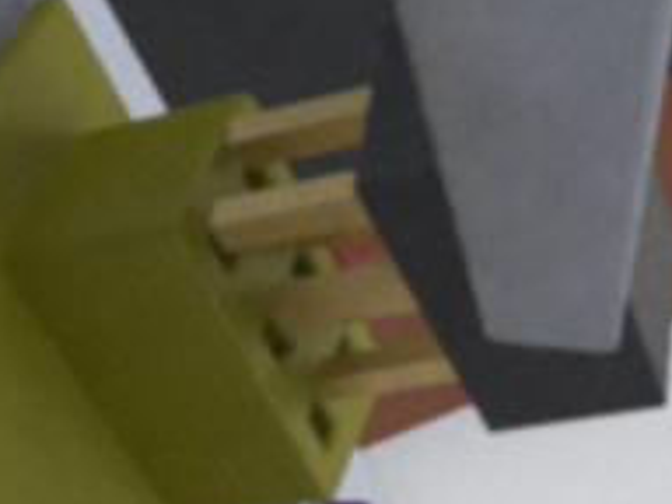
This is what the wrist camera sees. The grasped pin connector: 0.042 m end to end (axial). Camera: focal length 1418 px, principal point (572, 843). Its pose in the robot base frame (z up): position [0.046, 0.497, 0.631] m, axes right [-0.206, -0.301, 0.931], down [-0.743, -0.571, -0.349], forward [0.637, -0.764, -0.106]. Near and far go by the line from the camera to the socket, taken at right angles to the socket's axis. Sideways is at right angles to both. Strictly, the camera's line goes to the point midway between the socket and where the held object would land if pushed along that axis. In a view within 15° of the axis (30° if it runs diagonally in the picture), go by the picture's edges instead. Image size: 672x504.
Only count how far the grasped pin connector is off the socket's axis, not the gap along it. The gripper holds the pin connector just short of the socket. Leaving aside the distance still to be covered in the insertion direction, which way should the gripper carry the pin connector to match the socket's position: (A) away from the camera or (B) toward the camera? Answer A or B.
A
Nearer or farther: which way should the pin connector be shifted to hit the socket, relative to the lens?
Farther
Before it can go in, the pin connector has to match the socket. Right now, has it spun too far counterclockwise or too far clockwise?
counterclockwise
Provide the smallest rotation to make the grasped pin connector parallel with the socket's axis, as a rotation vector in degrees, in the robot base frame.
[-1, -2, 0]
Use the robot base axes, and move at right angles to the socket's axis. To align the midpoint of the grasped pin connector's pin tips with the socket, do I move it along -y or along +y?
-y
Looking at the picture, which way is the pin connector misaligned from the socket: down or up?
Up
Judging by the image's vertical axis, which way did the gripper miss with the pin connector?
Up
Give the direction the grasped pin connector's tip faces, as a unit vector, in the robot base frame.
[0.35, 0.02, -0.93]
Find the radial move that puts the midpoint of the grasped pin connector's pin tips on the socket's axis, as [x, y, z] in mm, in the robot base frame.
[-0.6, -4.5, -0.3]
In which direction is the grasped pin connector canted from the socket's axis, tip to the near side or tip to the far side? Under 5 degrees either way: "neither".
neither
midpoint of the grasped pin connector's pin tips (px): (283, 267)
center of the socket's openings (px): (293, 306)
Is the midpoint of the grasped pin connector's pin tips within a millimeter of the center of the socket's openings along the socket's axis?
yes
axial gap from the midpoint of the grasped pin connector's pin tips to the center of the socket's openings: 0.8 mm
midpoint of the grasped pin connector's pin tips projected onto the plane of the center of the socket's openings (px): (277, 269)
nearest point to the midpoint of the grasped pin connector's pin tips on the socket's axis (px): (299, 305)
